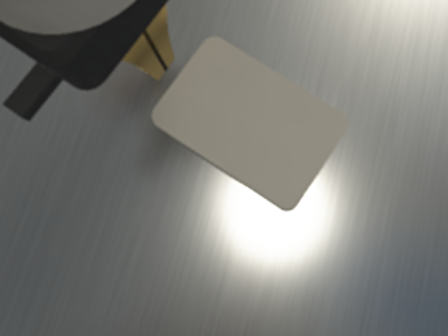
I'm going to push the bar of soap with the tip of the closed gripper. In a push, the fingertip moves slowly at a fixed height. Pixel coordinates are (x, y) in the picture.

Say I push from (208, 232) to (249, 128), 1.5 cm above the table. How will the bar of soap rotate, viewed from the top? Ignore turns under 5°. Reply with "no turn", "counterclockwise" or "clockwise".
no turn

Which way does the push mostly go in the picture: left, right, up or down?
up
